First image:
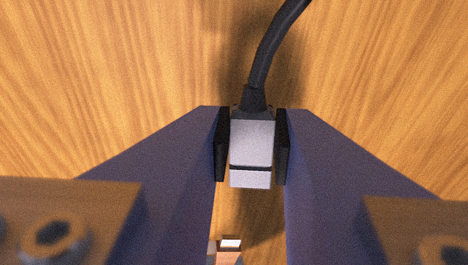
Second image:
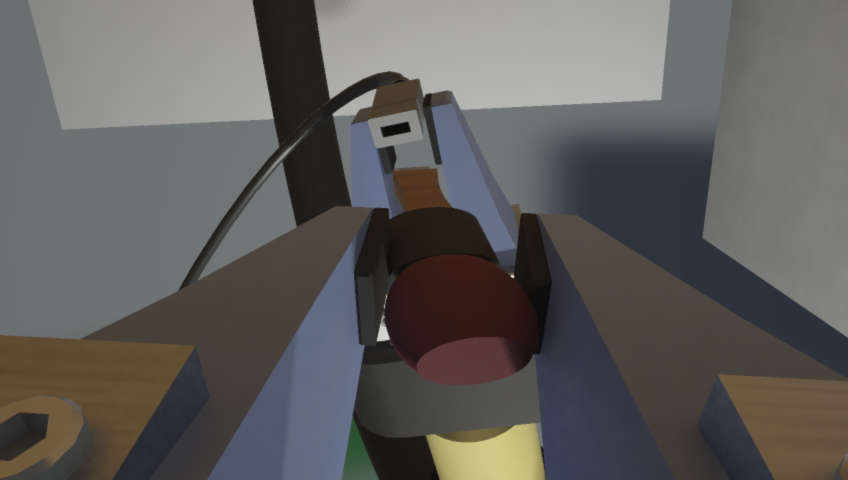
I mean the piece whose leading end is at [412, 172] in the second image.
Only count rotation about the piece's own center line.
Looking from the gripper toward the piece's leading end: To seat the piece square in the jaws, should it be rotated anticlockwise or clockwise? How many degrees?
2° clockwise
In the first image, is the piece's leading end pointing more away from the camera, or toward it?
Toward
